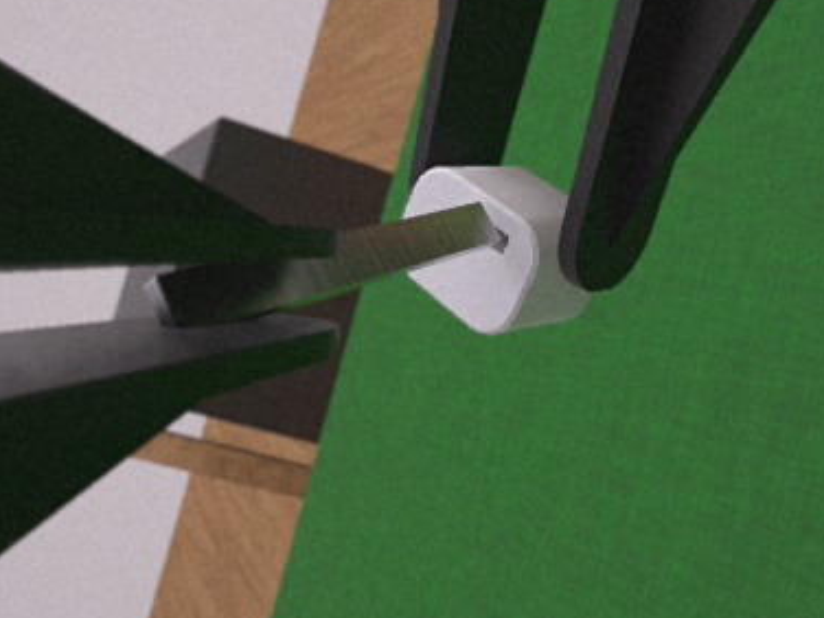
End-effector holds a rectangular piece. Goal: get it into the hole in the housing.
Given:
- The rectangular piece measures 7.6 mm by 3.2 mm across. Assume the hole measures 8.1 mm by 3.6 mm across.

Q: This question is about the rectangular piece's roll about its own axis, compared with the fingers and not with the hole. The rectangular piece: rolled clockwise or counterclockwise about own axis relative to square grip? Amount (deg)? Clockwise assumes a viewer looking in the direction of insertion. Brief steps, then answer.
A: Across its tip, its midline runs from (474, 205) to (496, 243)
Square in the fingers, that would run from (484, 202) to (486, 246)
So it's rolled about 30° counterclockwise
=> 30° counterclockwise

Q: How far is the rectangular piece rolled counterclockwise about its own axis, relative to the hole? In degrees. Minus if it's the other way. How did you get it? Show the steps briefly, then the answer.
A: Across its tip, its midline runs from (474, 205) to (496, 243)
Matched to the hole, that would run from (467, 213) to (503, 235)
So it's rolled about 31° clockwise
=> -31

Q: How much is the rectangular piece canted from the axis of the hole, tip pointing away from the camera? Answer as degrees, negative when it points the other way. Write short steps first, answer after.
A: If it were straight, the rectangular piece would be seen about 39° from end-on
It's seen about 30° from end-on
Its tail end leans 39 - 30 = 9° towards the camera, so its tip points away from the camera
=> 9

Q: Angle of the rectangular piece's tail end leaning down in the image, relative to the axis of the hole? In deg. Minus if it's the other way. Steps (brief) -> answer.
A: Tip at (485, 224)
50 mm back along its center line: (299, 273)
If it were straight, that would be at (256, 242)
The difference has a component of 34.7 px down in the image
At about 7.27 px/mm, that's 34.7 / 7.27 = 4.8 mm
Its tail end leans asin(4.8 / 50) = 6° that way, so its tip points up in the image
=> 6

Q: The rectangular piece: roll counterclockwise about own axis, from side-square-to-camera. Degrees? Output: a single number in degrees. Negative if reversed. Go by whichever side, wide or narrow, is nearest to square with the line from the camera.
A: 16

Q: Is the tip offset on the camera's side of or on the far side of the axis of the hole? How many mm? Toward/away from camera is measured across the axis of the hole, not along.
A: 1.1 mm to the camera's side

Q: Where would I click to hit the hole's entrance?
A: (488, 234)

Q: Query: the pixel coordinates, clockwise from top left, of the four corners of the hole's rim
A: (476, 214), (509, 237), (501, 255), (469, 231)

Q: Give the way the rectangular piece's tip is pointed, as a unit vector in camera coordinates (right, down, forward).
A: [0.67, -0.13, 0.73]

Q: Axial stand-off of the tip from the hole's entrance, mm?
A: 2.0 mm

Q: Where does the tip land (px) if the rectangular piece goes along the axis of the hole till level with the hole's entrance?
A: (492, 223)

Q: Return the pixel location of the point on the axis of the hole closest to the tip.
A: (481, 235)
